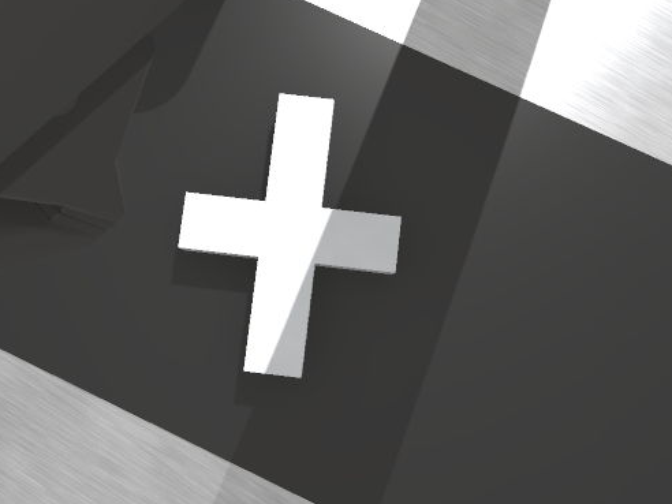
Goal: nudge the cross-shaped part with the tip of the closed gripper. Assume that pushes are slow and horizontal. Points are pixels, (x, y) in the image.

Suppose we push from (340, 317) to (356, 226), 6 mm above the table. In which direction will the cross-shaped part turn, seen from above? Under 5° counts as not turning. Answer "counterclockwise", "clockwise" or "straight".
counterclockwise
